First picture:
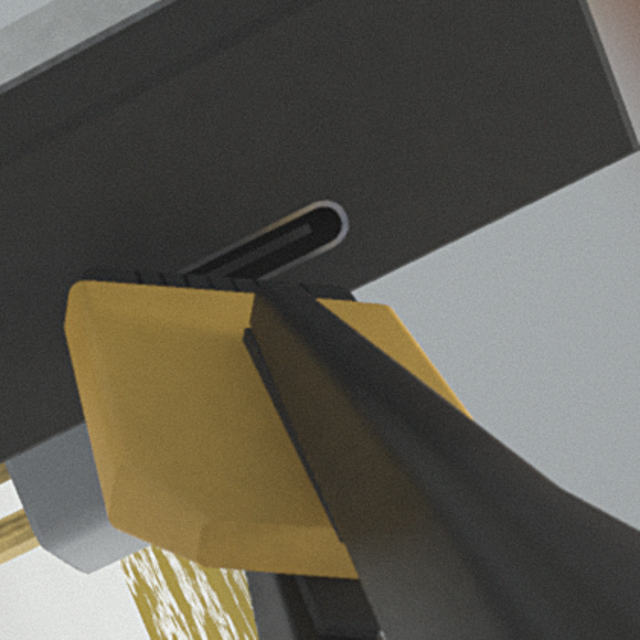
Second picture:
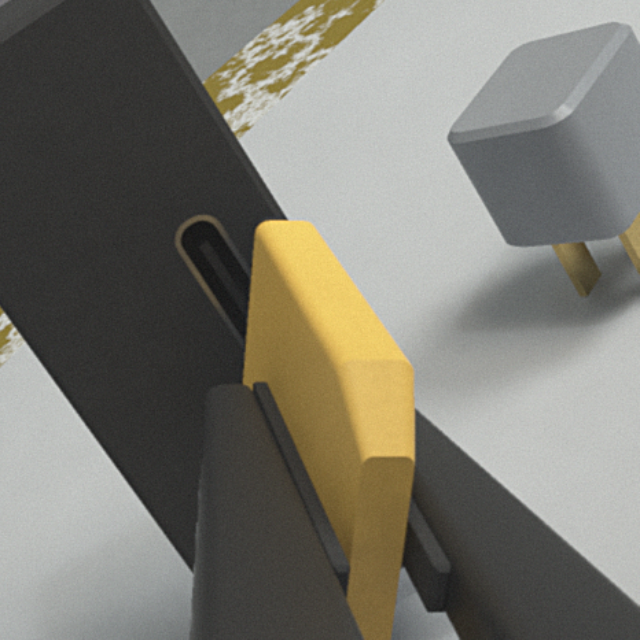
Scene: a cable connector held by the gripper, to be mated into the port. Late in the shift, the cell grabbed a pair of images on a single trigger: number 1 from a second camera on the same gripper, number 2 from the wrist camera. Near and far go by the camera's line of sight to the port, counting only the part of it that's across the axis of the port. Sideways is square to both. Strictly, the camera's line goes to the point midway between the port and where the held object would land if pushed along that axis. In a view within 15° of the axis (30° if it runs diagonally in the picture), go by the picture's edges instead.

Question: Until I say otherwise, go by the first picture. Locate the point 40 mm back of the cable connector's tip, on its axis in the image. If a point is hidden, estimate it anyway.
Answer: (310, 492)

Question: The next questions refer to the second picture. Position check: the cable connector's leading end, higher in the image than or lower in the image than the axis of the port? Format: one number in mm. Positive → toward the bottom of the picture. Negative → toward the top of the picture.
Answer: 0.3

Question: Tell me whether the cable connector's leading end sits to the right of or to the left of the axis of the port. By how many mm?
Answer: Right, 0.2 mm

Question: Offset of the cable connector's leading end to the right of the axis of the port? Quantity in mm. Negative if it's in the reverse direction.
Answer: 0.2

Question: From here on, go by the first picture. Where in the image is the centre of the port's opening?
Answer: (212, 280)

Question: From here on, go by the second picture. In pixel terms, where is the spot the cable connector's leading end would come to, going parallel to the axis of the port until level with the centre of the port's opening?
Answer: (256, 324)

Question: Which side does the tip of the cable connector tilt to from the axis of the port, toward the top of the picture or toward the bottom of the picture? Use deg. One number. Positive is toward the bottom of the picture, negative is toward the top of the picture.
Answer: -3

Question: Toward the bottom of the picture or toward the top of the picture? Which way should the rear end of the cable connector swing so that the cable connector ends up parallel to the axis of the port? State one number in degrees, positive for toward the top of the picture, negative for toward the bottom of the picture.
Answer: 3

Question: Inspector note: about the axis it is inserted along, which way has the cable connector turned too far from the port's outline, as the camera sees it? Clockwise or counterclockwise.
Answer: clockwise

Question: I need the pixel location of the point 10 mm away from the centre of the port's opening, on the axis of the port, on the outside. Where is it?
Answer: (275, 353)

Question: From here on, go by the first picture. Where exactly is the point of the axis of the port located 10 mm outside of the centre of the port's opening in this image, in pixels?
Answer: (235, 323)

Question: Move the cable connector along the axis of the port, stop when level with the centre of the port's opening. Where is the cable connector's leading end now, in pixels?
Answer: (209, 281)

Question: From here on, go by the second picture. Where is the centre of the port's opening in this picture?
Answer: (255, 322)

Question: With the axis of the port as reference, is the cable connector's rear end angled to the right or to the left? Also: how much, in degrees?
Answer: Left, 2°

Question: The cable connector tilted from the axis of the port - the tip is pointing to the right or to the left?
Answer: Right

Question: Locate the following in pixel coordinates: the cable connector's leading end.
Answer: (261, 332)

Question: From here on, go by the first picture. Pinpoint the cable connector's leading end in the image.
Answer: (215, 292)

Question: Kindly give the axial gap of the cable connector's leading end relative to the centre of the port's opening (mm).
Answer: 2.7 mm
